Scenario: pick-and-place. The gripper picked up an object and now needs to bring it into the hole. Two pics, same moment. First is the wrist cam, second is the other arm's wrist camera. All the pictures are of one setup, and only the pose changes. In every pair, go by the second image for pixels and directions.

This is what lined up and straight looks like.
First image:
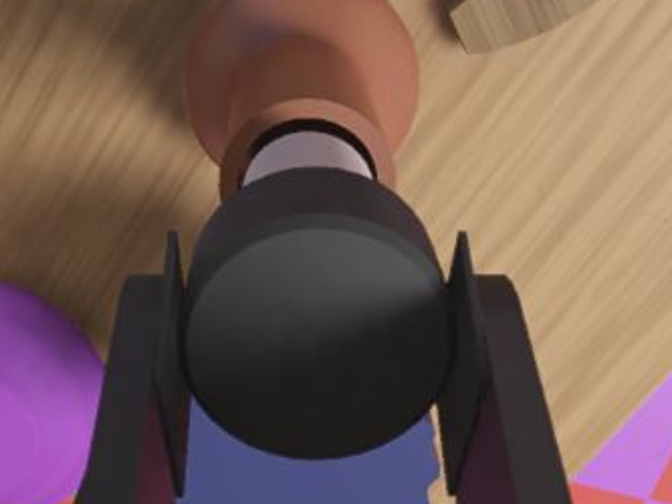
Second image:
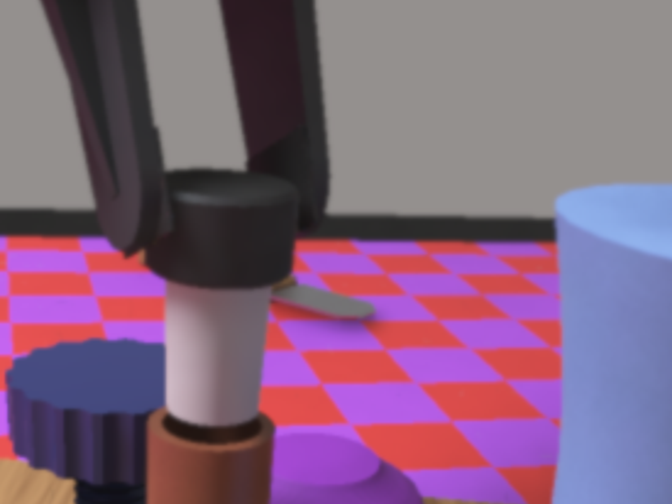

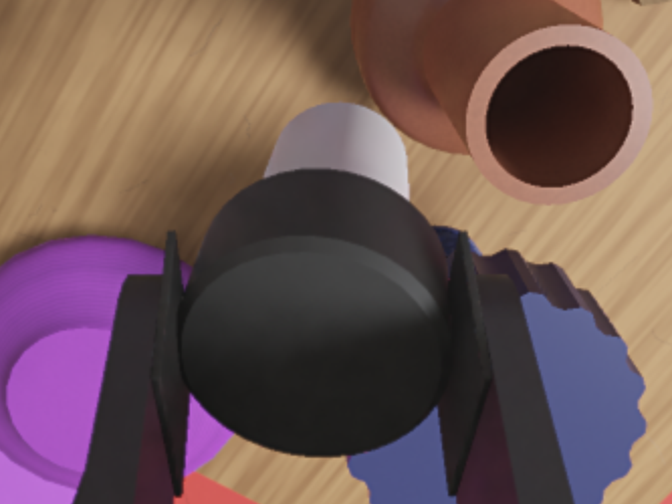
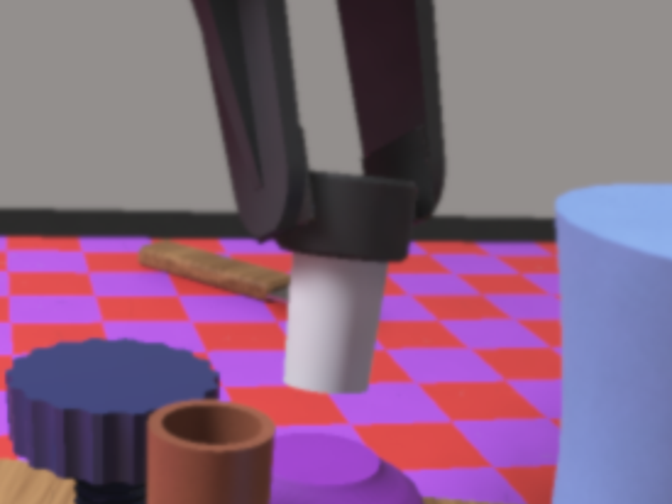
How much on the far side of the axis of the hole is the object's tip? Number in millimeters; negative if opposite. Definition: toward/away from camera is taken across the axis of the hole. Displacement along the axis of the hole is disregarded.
18.6
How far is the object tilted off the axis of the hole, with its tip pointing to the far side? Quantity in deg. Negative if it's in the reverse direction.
-11
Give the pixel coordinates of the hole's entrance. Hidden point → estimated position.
(212, 424)
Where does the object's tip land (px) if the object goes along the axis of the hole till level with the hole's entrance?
(324, 394)
